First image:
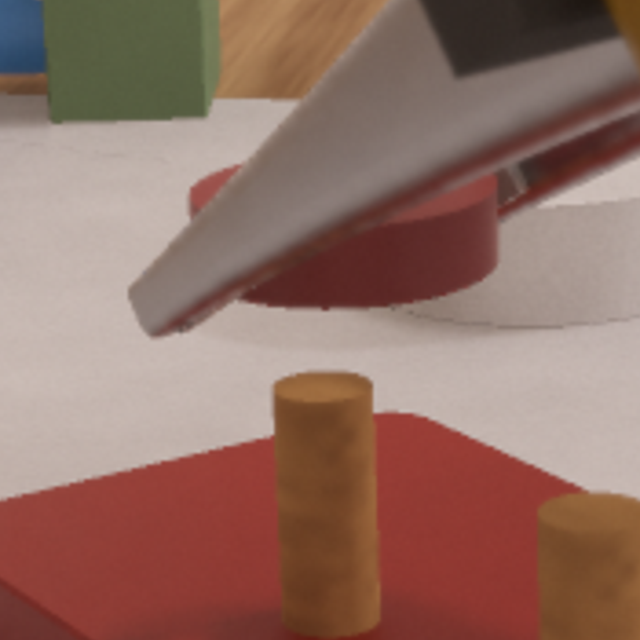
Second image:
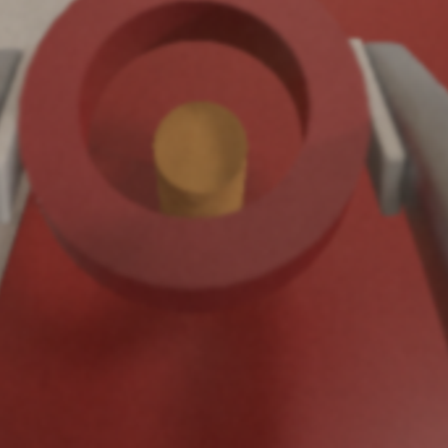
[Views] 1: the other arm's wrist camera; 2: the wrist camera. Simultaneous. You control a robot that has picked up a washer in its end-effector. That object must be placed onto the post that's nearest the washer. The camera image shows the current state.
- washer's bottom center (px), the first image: (345, 266)
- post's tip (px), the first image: (322, 386)
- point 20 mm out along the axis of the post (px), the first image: (312, 144)
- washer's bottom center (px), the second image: (195, 136)
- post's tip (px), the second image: (200, 145)
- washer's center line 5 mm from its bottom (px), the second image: (194, 108)
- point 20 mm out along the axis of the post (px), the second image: (200, 32)
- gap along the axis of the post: 10.8 mm
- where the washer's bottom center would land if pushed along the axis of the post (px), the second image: (196, 187)
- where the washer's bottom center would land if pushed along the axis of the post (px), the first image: (350, 396)
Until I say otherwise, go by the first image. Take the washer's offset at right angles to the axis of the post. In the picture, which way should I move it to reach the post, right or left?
left
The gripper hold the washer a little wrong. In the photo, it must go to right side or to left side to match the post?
Left side
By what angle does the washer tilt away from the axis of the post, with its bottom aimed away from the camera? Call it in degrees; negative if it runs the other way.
0
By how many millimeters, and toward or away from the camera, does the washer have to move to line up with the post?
2.9 mm away from the camera.
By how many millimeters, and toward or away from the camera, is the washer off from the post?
2.9 mm toward the camera.
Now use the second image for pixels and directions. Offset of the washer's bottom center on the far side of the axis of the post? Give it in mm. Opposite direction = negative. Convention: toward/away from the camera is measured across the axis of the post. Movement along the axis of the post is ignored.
-3.7
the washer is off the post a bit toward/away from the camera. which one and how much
toward, 3.7 mm
